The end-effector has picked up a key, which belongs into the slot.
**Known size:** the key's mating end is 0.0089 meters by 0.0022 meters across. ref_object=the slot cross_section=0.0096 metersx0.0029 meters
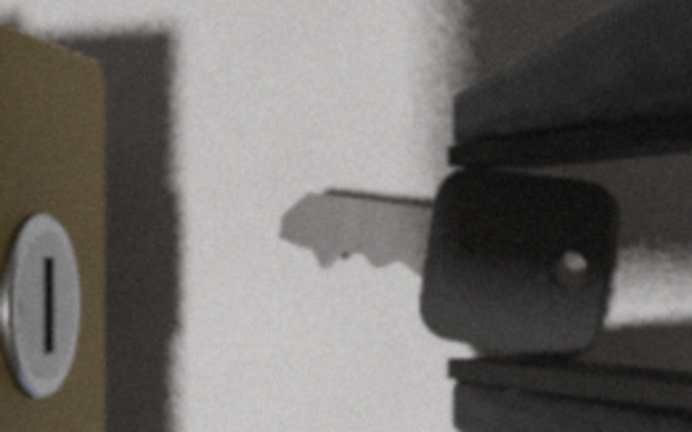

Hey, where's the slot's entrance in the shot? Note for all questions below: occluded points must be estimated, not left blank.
(48, 305)

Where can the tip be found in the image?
(284, 226)

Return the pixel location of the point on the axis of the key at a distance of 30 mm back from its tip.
(535, 265)

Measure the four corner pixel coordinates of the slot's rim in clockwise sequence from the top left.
(42, 257), (53, 257), (53, 353), (42, 354)

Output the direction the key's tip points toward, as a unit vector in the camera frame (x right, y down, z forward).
[-0.80, -0.15, 0.58]

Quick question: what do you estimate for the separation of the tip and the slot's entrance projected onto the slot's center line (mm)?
16.4 mm

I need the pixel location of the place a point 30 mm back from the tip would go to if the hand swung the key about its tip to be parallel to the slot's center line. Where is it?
(551, 224)

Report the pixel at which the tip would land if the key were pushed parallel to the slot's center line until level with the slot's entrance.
(152, 228)

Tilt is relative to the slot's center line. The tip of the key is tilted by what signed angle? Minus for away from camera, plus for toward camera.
-15°

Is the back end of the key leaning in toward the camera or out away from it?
toward

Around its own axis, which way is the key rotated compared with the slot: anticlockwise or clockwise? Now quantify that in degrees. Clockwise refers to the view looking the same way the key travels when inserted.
0 degrees

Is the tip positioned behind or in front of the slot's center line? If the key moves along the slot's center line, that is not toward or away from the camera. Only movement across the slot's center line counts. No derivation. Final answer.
behind

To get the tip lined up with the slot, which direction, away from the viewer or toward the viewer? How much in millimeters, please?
toward, 34.4 mm
